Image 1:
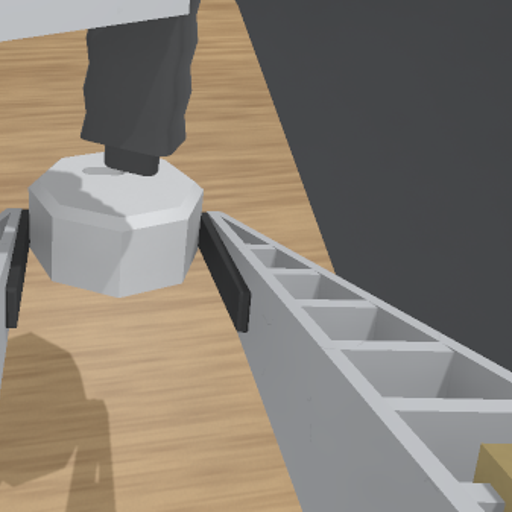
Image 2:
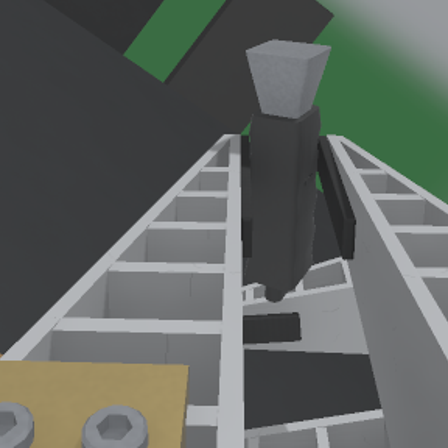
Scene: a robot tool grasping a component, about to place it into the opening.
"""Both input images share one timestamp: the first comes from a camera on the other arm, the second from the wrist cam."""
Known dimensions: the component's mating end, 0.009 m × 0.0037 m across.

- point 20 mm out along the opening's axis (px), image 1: (107, 79)
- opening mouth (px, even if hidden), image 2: (131, 351)

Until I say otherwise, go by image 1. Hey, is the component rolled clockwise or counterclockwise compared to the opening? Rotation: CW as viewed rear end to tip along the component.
clockwise

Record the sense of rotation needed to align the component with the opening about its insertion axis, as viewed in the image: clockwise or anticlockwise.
anticlockwise

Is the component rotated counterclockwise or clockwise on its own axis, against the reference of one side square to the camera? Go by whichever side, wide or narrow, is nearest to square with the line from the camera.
clockwise
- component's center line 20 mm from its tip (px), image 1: (141, 44)
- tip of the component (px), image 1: (130, 168)

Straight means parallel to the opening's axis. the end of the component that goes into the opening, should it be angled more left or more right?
right

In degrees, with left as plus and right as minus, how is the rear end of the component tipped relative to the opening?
-2°

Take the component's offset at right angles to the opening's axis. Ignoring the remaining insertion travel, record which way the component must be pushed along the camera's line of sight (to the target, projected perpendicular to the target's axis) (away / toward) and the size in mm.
Away, 31.0 mm

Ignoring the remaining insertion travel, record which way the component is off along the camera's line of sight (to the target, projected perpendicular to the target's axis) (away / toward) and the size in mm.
Toward, 31.0 mm

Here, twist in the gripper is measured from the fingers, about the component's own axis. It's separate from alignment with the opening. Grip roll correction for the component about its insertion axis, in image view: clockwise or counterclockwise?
counterclockwise

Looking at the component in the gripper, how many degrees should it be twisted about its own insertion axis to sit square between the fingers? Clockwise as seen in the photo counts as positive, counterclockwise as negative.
-26°
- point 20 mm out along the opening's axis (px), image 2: (130, 269)
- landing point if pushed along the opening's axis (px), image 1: (126, 247)
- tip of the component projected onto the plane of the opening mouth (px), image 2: (275, 350)
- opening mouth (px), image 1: (104, 171)
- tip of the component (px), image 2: (278, 291)
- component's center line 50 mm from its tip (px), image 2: (288, 62)
